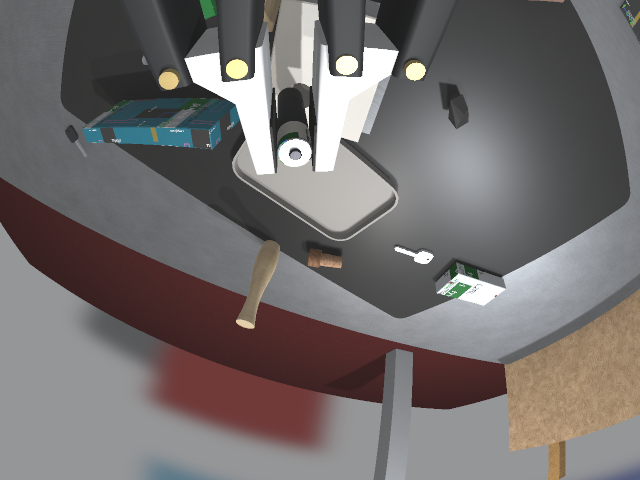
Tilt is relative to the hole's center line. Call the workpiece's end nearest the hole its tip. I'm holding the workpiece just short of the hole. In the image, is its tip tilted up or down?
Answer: Up

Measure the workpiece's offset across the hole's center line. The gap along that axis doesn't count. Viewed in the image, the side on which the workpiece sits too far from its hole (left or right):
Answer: Left

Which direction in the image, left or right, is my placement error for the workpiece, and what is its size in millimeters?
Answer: Left, 3 mm

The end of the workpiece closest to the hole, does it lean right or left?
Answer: It leans left.

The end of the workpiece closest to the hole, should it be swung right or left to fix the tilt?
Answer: It should be swung right.

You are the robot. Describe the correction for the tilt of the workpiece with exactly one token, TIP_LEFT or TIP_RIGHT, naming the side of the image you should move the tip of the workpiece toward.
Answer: TIP_RIGHT
